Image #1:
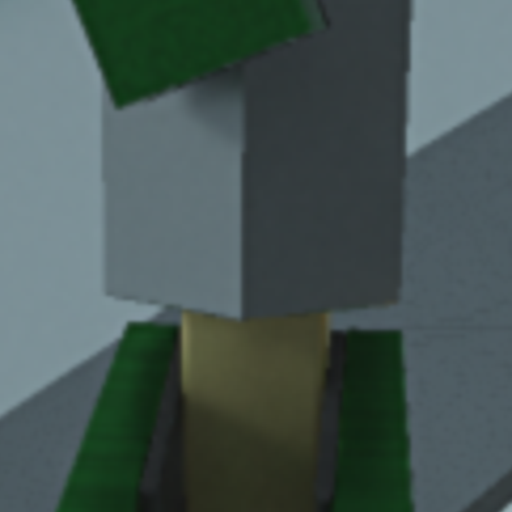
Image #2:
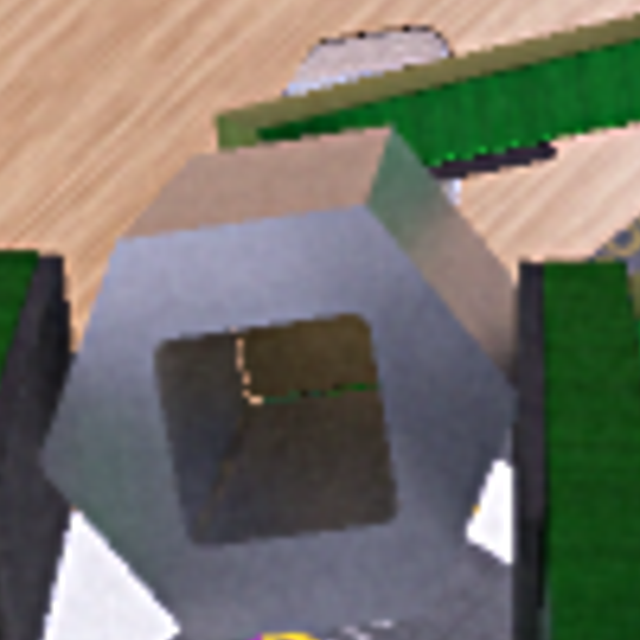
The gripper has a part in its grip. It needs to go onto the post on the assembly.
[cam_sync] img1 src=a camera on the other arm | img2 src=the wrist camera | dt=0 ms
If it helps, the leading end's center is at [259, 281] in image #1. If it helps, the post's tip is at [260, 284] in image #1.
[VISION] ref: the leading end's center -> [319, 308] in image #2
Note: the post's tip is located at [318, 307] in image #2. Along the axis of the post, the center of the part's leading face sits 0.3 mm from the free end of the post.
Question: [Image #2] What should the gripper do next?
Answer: It's lined up and straight, so guide it straight on.
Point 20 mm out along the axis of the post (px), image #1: [263, 63]
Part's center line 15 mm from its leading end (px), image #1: [262, 116]
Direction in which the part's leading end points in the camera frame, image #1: [-0.04, 0.95, 0.31]
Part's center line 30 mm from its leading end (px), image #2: [279, 423]
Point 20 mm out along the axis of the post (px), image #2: [296, 377]
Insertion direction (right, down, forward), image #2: [-0.03, -0.25, 0.97]
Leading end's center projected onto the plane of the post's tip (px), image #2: [320, 307]
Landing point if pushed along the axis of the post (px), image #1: [259, 284]
